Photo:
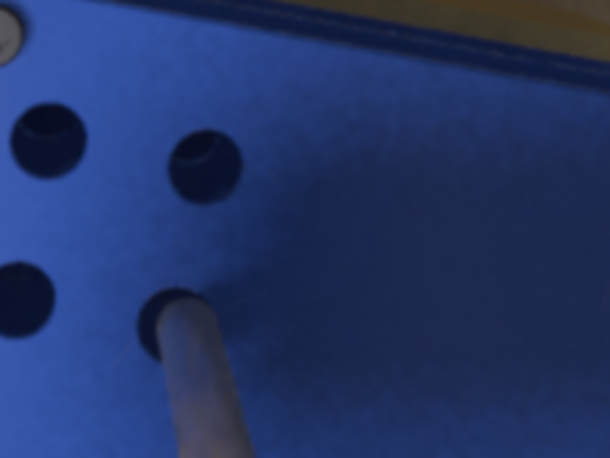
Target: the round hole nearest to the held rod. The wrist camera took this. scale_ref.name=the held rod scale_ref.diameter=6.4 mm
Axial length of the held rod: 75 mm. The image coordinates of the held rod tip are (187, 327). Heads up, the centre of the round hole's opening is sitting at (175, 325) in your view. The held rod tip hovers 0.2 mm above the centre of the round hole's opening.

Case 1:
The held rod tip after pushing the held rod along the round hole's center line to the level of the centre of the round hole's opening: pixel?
(187, 326)
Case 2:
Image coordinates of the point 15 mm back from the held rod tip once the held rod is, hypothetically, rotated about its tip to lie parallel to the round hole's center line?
(203, 382)
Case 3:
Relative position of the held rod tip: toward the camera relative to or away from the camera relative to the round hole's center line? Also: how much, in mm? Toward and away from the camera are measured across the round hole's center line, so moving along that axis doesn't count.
0 mm
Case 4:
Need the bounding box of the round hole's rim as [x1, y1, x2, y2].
[137, 287, 213, 364]
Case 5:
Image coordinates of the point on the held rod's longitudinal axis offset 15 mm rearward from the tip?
(200, 386)
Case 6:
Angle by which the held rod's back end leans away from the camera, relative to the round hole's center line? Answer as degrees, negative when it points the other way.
1
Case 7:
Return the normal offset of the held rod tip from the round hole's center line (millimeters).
1
